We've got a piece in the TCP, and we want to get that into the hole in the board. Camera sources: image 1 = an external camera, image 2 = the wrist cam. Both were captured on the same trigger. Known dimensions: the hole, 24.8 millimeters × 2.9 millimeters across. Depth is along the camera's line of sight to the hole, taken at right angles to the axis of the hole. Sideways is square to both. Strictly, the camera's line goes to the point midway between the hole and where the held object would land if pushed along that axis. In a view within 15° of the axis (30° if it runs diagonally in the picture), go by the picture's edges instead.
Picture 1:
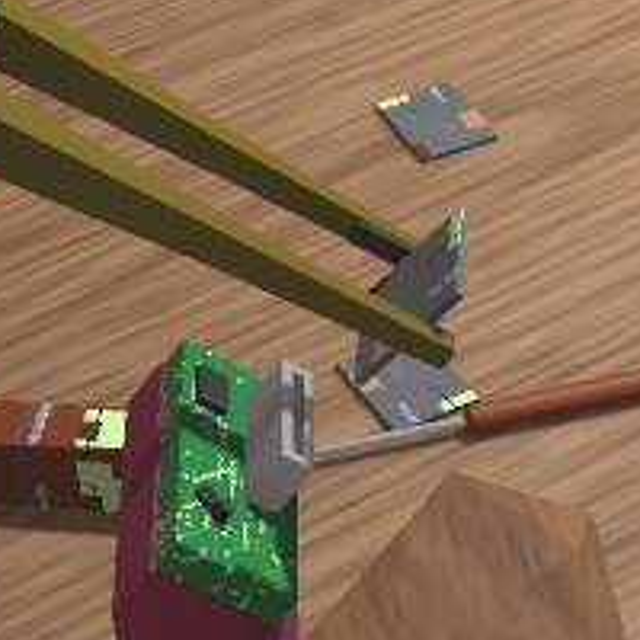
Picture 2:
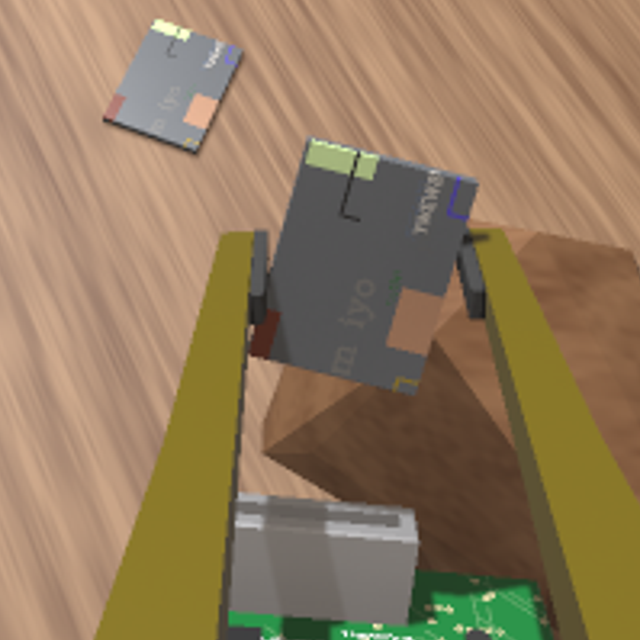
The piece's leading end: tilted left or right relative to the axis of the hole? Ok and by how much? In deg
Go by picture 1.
Left, 5°

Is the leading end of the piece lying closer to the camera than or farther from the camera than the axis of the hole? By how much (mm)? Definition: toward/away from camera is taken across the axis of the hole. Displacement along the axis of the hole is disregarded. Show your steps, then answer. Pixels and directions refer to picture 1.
Picture 1: leading end at (361, 341), hole at (298, 412)
Picture 2: leading end at (331, 372), hole at (313, 513)
Let g be the gap along the axis, d the offset away from picture 1's camera, and s the offset to the right in picture 1
s ≈ -0.2 mm
In picture 1 it looks 18.7 mm out along the axis: 0.84 g + 0.54 d = 18.7
In picture 2 it looks -0.3 mm across the axis (right is positive): -0.94 d + 0.34 s = -0.3
Solving: g = 22.1 mm, d = 0.2 mm
=> Farther, 0.2 mm

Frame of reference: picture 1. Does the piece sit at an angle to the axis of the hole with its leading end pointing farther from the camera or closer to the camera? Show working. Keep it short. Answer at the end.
If it were straight, the piece would be seen about 60° from end-on
It's seen about 53° from end-on
Its back end leans 60 - 53 = 7° closer to the camera, so its leading end points farther from the camera
=> Farther
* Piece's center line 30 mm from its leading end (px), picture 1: (456, 256)
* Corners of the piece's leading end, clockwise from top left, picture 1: (361, 296), (370, 301), (361, 387), (352, 382)
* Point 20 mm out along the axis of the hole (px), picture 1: (355, 348)
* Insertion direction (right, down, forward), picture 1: [-0.58, 0.67, 0.47]
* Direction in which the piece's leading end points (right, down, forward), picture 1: [-0.60, 0.56, 0.57]
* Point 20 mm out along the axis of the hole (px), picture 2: (331, 385)
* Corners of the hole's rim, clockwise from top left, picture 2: (227, 499), (399, 515), (401, 527), (226, 512)
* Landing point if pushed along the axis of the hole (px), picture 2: (311, 513)
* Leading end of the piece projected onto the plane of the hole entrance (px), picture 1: (298, 411)
